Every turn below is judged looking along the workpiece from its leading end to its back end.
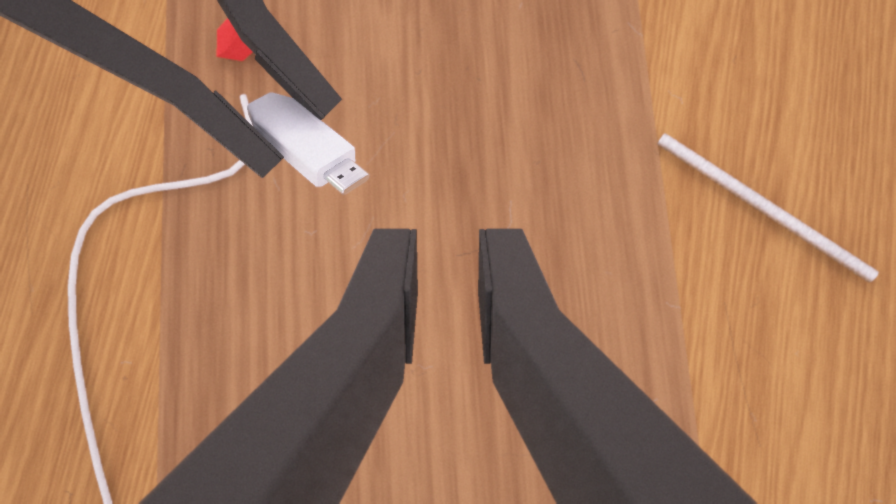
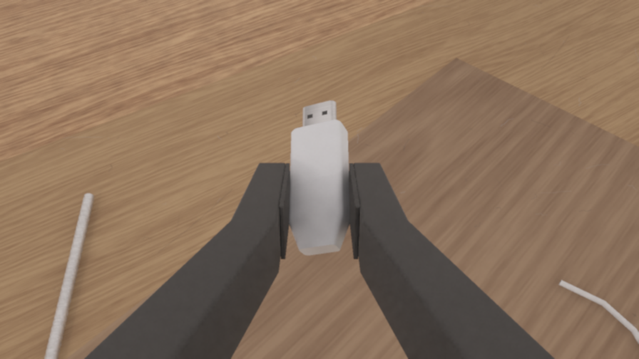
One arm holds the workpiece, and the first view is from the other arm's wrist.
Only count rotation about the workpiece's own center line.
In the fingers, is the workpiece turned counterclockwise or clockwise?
clockwise
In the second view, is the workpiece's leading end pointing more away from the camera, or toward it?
away
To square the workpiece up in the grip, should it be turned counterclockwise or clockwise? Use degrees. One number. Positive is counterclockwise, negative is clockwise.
22.2
